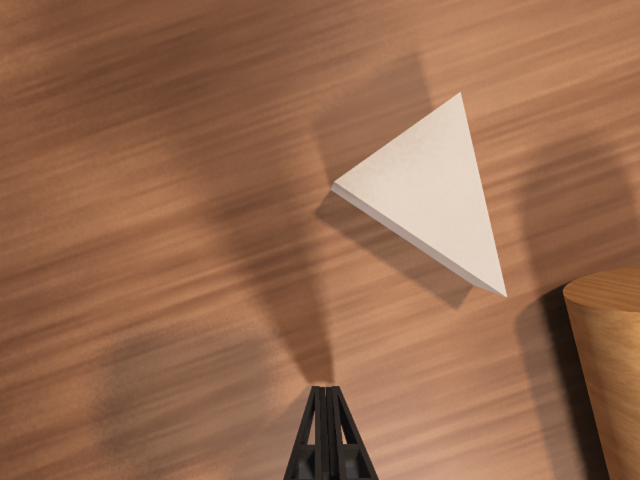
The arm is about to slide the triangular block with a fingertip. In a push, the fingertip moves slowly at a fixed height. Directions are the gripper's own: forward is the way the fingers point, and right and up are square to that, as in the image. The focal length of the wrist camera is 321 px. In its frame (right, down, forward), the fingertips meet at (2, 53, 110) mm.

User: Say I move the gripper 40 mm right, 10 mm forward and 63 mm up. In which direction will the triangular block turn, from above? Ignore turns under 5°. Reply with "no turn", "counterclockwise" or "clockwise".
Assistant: counterclockwise

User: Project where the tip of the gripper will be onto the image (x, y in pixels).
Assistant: (444, 208)

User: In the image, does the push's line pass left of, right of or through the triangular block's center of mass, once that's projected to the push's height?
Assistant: Right of it

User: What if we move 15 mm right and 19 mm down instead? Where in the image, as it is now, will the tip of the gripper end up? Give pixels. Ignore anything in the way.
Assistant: (366, 442)

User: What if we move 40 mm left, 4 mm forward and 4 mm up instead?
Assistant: (210, 376)

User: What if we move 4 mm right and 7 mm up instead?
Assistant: (336, 376)

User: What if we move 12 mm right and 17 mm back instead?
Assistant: (369, 433)
